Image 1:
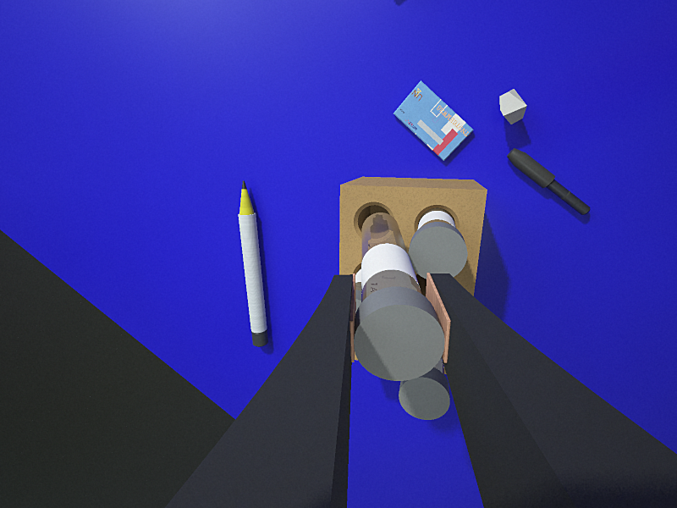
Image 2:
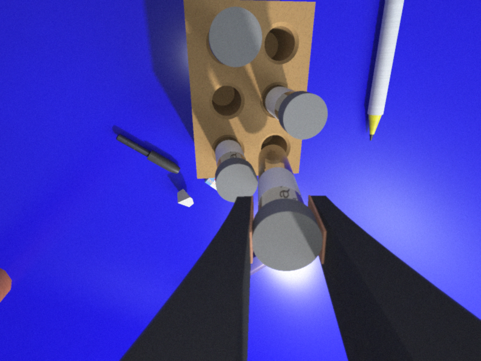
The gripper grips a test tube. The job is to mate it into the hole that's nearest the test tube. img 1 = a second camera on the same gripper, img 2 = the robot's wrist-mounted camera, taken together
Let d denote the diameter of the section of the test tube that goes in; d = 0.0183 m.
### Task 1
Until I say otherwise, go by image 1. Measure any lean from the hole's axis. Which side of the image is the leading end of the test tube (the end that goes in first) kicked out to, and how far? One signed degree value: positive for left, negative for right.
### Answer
11°
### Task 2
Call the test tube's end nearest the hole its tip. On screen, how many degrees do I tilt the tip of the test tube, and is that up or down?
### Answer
4°, down
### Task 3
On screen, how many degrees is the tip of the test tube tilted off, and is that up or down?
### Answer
4°, up
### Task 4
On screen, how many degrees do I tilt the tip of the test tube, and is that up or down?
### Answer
4°, down
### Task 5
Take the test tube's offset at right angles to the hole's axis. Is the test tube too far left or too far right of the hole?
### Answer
right
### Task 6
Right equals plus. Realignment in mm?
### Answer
-6.0 mm
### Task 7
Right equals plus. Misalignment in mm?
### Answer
6.0 mm
